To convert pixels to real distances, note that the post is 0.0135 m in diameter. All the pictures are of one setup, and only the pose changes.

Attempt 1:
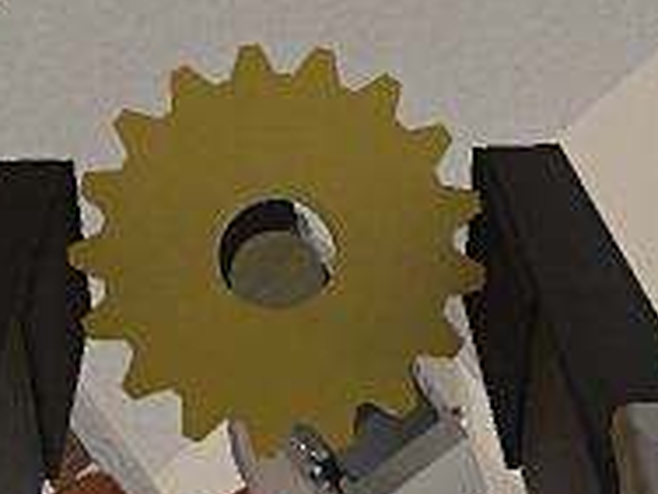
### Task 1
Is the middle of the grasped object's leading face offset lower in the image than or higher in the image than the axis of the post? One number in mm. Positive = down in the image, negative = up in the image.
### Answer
0.0
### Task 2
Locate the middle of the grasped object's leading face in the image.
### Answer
[276, 257]
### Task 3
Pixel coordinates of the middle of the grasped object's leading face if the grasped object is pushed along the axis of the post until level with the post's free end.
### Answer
[276, 277]
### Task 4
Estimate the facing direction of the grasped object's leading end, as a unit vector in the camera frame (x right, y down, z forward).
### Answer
[0.04, 0.10, 0.99]

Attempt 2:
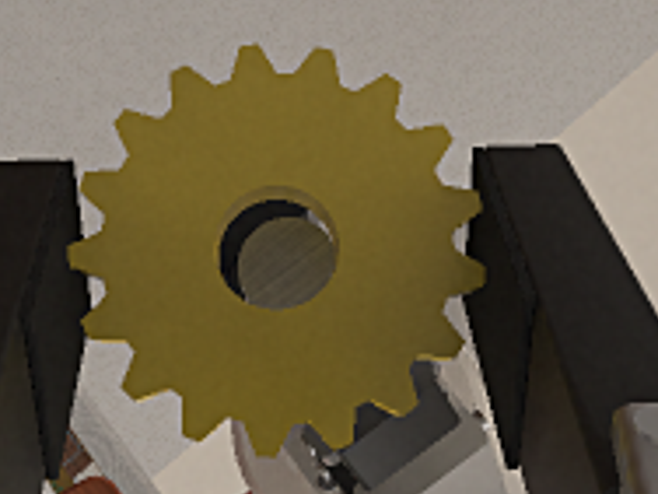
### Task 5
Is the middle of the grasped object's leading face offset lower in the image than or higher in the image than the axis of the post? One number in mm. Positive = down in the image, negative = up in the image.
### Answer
-0.2
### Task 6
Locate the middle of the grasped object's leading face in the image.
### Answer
[276, 257]
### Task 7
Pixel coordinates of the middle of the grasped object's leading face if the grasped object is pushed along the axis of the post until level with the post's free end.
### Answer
[276, 266]
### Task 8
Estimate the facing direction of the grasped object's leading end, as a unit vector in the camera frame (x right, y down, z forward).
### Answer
[0.03, 0.10, 0.99]

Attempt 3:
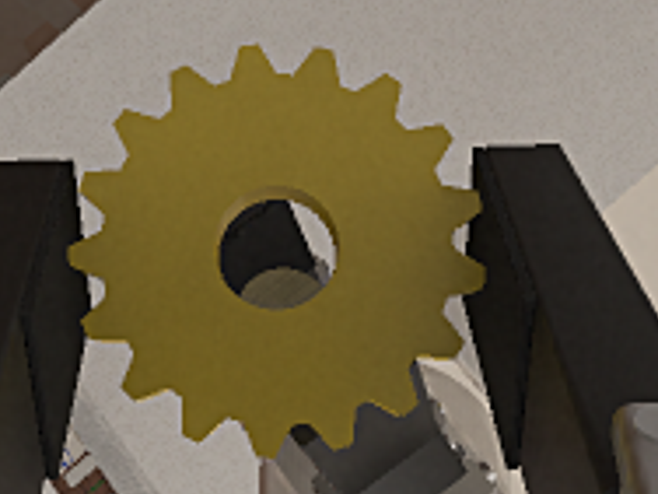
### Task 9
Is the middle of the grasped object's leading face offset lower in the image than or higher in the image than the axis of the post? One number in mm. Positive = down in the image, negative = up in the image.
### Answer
-4.7
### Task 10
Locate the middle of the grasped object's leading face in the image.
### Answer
[276, 257]
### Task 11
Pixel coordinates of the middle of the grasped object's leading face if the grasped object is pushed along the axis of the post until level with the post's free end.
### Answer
[283, 282]
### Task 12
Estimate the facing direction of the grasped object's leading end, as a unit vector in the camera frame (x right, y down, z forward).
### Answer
[0.04, 0.10, 0.99]

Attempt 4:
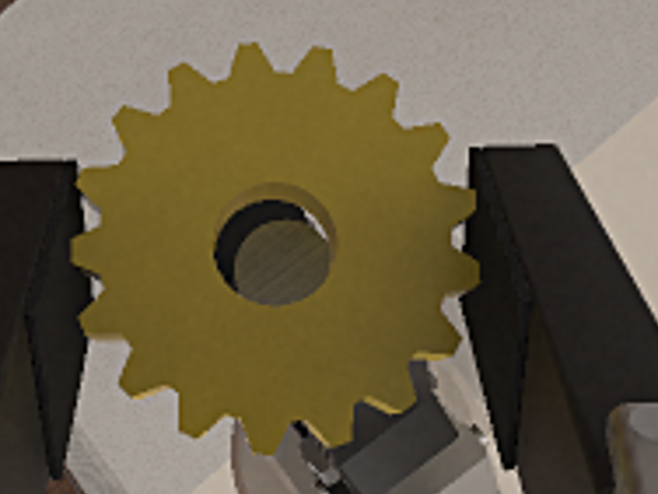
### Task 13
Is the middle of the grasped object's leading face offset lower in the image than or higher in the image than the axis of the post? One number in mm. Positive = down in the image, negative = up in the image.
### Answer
0.1
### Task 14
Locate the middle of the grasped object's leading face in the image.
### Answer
[271, 256]
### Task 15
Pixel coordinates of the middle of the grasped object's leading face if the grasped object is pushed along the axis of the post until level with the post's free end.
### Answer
[272, 271]
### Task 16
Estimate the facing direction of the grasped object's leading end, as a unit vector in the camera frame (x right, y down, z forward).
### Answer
[0.00, 0.14, 0.99]

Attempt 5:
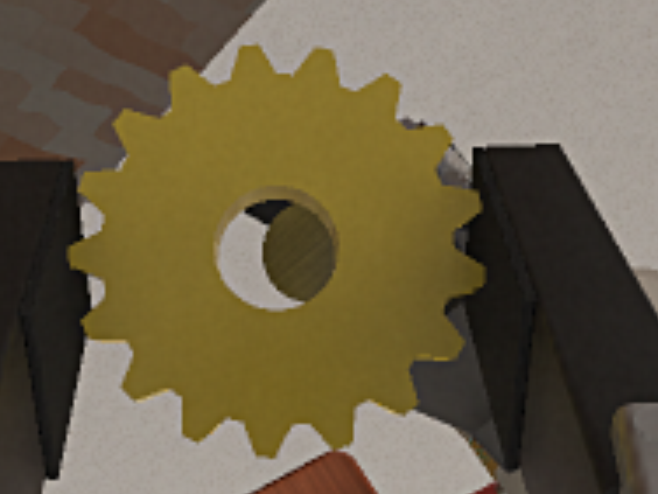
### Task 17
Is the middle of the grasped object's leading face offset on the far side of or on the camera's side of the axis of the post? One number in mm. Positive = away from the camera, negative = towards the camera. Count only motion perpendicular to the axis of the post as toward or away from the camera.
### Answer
-0.8
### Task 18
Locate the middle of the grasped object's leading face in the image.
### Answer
[276, 257]
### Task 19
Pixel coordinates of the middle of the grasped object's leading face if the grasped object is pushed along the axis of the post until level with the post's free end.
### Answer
[312, 264]
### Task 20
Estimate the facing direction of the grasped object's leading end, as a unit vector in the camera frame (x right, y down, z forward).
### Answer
[0.04, 0.10, 0.99]

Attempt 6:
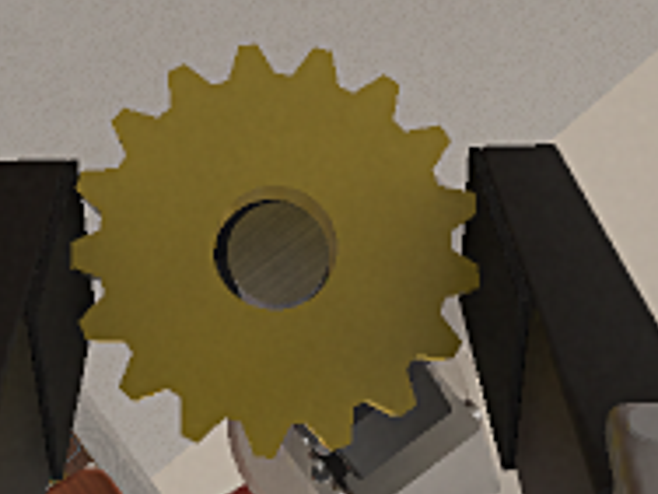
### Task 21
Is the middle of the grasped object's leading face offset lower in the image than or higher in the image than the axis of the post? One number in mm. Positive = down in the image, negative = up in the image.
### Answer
1.9
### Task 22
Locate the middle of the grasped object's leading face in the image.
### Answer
[271, 257]
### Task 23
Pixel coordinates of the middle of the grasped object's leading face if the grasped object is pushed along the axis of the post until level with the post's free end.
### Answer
[272, 267]
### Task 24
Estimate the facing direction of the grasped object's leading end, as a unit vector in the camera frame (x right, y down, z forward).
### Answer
[-0.01, 0.10, 0.99]

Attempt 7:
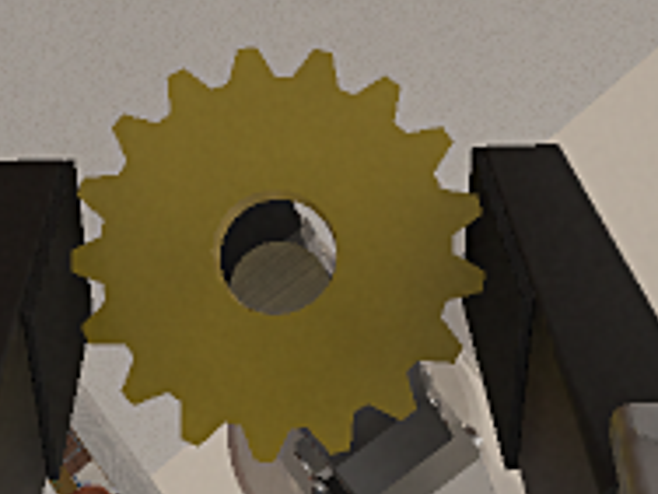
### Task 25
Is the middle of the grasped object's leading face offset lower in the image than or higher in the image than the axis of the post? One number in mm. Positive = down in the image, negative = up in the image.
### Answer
-3.2
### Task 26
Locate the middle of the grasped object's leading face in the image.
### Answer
[277, 257]
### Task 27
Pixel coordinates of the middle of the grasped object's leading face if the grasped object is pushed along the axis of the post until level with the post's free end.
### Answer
[277, 267]
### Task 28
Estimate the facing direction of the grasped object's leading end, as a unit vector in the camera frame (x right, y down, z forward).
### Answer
[0.07, 0.05, 1.00]
